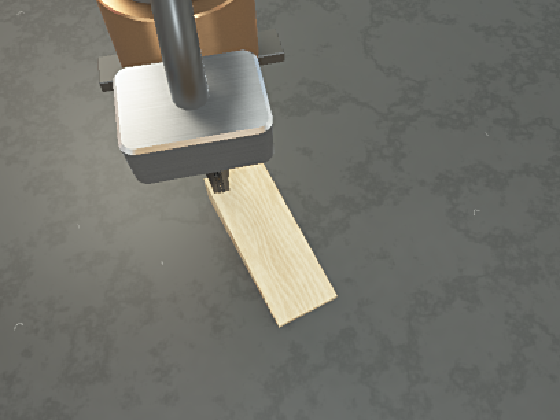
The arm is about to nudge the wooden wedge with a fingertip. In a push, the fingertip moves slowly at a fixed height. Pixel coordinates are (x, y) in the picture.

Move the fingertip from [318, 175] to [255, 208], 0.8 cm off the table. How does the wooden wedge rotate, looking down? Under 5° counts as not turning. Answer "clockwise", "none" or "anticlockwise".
anticlockwise
